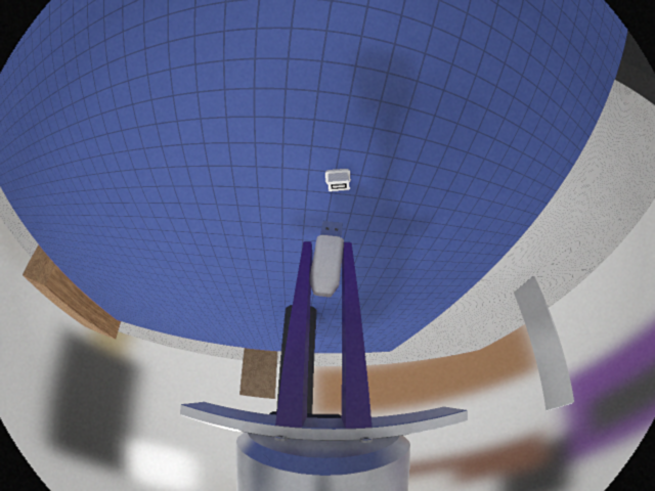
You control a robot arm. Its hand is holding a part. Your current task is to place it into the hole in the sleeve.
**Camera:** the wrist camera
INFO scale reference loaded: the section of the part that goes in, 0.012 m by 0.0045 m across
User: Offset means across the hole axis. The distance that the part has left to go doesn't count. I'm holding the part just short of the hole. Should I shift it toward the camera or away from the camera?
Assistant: I should shift it away from the camera.
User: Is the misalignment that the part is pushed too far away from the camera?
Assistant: No
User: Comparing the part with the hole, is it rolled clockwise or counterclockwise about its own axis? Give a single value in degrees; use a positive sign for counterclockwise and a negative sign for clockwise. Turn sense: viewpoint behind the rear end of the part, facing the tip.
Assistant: -6
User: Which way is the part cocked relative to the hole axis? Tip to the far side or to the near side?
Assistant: Near side
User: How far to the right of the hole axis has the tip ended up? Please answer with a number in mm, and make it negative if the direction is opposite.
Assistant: -6.0
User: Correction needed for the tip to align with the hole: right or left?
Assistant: Right
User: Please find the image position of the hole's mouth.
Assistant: [338, 186]
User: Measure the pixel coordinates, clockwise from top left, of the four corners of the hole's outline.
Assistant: [330, 184], [346, 183], [346, 188], [331, 189]
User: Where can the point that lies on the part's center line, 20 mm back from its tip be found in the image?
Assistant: [328, 252]
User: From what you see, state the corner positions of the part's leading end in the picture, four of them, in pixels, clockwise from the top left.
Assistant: [322, 220], [343, 222], [342, 226], [323, 224]
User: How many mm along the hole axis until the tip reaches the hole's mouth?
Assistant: 51.3 mm
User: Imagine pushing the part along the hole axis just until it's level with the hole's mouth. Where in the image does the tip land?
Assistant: [330, 177]
